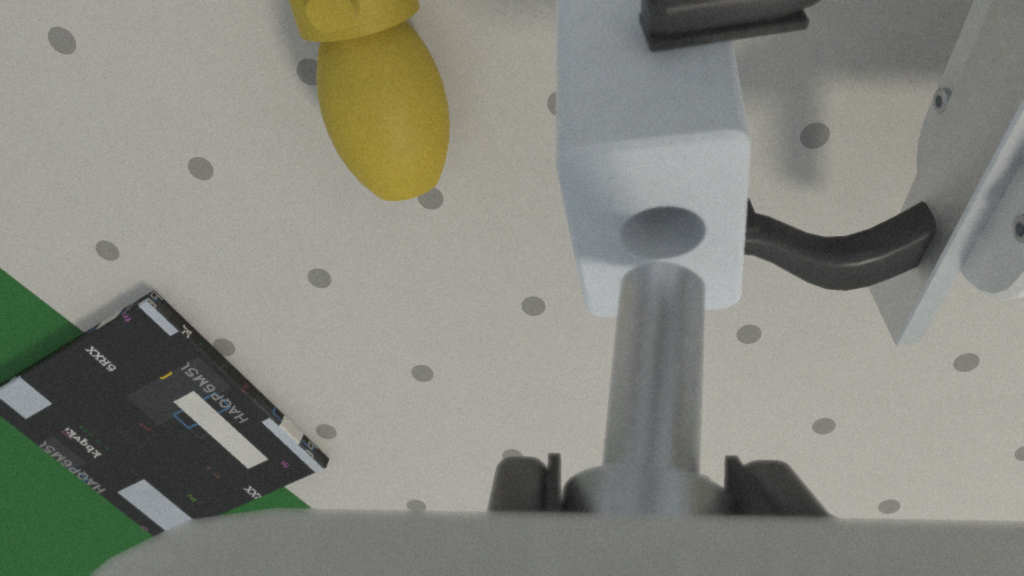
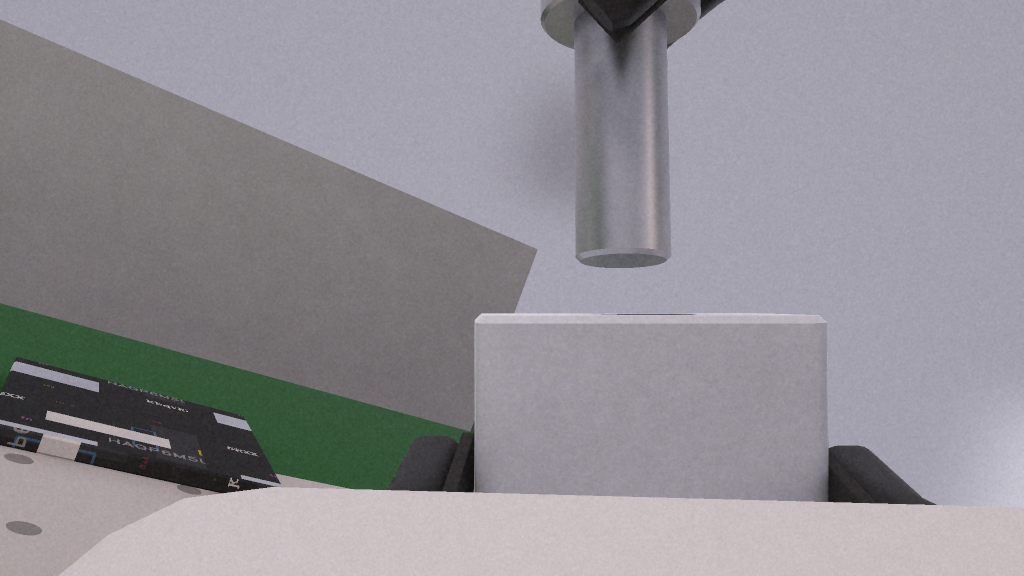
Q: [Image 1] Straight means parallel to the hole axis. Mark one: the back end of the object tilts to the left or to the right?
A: left

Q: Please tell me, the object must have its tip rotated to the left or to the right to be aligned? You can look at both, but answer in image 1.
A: To the left.

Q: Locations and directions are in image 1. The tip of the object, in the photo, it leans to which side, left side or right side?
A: right

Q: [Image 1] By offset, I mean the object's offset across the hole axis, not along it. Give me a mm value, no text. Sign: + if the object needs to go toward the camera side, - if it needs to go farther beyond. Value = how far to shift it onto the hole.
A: 3

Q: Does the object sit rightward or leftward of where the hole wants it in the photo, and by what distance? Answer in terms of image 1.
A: Leftward, 1 mm
